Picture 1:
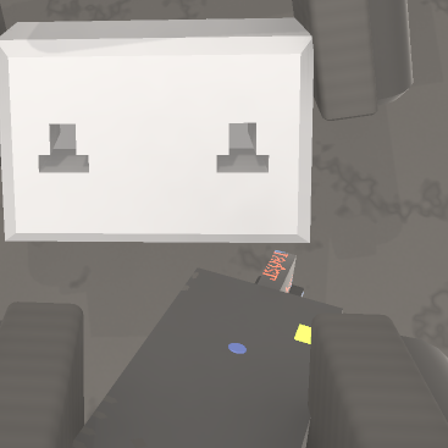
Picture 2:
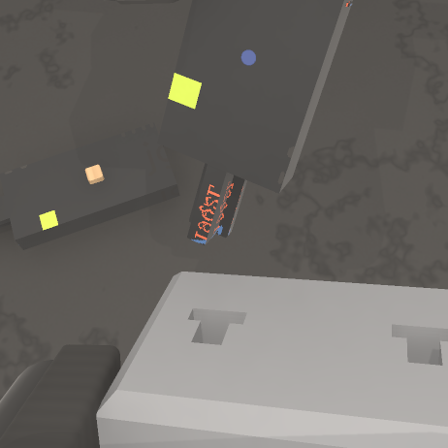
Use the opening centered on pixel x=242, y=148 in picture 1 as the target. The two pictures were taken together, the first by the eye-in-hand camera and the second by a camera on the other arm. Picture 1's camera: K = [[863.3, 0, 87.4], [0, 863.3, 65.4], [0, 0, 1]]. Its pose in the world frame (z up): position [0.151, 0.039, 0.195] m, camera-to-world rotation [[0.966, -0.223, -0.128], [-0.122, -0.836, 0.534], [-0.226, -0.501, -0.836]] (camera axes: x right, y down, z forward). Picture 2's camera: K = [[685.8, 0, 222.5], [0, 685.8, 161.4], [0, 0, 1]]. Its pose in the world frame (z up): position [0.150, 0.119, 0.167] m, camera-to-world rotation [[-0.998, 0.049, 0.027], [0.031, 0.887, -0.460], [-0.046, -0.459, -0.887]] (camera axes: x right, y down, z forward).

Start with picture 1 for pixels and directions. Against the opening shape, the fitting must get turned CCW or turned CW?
CCW
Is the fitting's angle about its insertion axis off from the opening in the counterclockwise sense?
No.
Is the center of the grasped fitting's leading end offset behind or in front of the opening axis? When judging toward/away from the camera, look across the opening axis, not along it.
Behind
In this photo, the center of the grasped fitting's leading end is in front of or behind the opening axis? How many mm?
Behind, 18.9 mm
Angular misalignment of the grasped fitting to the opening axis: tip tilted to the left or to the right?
Right
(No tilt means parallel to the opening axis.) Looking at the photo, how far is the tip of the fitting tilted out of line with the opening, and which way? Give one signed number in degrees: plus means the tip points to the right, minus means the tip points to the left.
18°
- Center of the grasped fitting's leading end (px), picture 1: (282, 272)
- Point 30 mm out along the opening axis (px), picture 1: (265, 219)
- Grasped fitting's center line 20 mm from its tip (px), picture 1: (252, 334)
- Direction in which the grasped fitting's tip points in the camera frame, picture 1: [0.40, -0.19, 0.90]
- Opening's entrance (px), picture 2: (213, 326)
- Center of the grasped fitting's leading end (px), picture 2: (203, 233)
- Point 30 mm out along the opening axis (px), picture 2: (198, 114)
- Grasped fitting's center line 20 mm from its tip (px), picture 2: (237, 119)
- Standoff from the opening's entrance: 4.7 mm
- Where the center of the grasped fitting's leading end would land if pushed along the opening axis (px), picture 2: (205, 259)
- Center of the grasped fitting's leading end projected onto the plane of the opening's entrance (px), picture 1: (278, 260)
